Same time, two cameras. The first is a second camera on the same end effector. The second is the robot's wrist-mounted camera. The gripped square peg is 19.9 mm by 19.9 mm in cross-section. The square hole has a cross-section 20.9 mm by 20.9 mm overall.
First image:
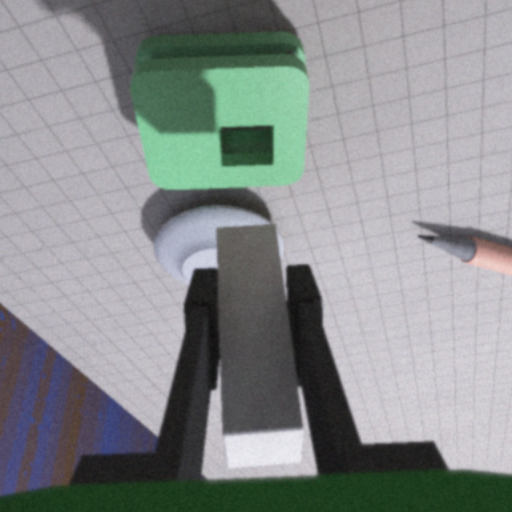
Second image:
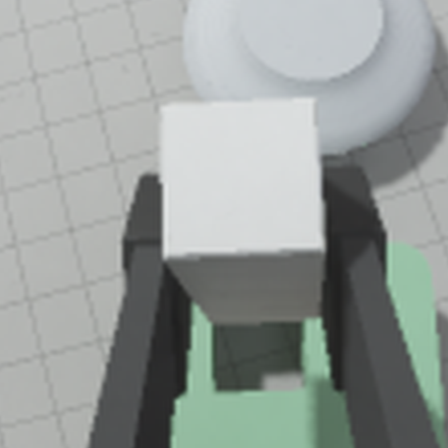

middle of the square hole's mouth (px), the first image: [246, 146]
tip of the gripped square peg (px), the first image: [246, 244]
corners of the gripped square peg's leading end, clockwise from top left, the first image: [217, 227], [274, 223], [274, 260], [221, 264]
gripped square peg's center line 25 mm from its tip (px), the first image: [251, 303]
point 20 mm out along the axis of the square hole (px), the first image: [248, 184]
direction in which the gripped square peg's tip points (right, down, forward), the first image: [-0.07, -0.69, 0.72]
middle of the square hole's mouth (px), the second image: [258, 345]
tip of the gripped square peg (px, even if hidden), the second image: [262, 270]
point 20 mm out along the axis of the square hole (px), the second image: [258, 327]
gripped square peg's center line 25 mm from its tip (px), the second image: [256, 245]
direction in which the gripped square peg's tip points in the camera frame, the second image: [0.04, 0.35, 0.93]
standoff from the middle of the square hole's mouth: 42.5 mm
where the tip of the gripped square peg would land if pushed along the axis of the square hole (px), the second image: [263, 317]
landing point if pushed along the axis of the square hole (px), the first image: [244, 158]
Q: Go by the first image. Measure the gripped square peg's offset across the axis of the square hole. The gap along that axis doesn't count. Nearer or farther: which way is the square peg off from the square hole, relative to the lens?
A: Farther
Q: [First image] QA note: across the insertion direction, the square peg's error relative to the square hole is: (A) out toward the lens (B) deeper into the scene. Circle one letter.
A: B
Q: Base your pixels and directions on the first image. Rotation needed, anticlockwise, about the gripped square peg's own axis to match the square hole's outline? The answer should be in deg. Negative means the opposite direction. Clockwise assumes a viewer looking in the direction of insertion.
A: 0
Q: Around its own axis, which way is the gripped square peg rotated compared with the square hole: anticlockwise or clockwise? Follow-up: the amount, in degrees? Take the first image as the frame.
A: 0 degrees
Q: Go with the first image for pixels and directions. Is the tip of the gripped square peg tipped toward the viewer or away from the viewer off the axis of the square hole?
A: away
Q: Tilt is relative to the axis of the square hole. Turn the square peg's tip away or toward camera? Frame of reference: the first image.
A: toward
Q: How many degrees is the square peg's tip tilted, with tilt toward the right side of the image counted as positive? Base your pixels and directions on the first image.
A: -2°
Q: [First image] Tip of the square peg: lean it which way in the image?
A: Right
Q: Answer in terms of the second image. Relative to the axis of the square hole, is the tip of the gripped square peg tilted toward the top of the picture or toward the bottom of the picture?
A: up
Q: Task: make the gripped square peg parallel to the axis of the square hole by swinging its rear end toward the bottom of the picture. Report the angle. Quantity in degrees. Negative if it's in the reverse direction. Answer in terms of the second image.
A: -5
